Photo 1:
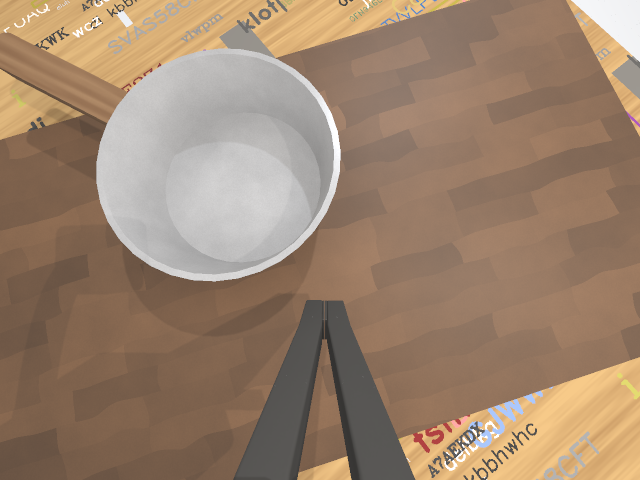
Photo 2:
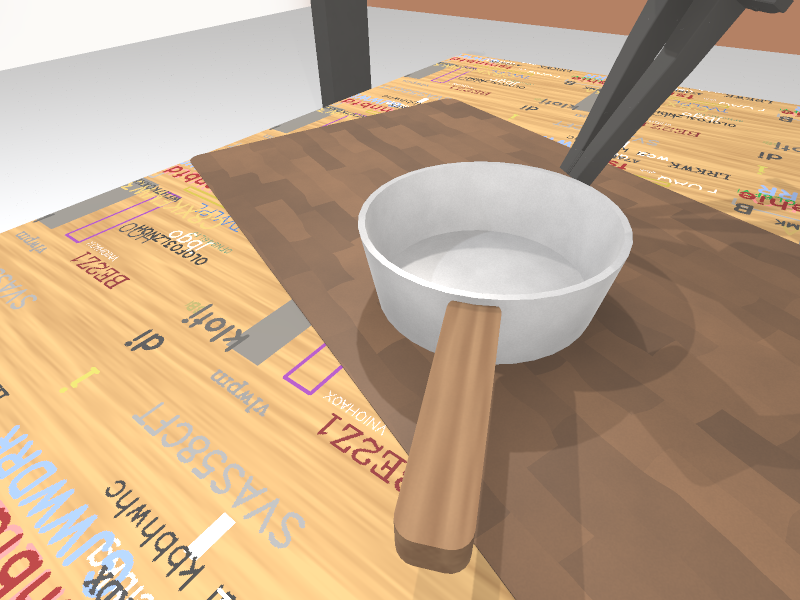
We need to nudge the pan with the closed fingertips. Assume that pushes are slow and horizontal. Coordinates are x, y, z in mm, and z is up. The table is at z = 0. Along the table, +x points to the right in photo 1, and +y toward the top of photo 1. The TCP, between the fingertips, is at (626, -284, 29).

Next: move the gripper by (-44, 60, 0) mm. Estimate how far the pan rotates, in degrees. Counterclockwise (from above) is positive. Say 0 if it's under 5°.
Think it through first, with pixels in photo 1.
The push goes from (324, 309) to (250, 205).
In photo 1, it goes mostly up.
The center of mass is at (227, 172). Projected to the push's height, it's at (218, 164).
The push's line passes through the center of mass.
Pushing up, through the center of mass, slides it with almost no turn.
Answer: 0
